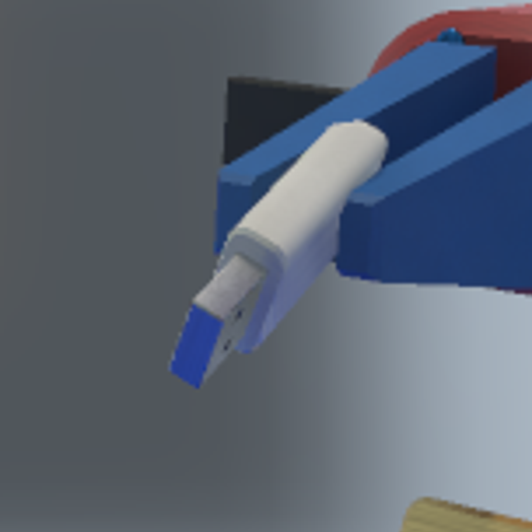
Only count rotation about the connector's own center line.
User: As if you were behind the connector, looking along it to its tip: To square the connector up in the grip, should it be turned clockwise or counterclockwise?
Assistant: Clockwise
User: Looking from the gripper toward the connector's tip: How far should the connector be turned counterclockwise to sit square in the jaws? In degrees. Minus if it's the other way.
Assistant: -26
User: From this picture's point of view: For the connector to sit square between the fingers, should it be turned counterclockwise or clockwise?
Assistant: Counterclockwise
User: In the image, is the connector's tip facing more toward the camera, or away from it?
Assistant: Toward
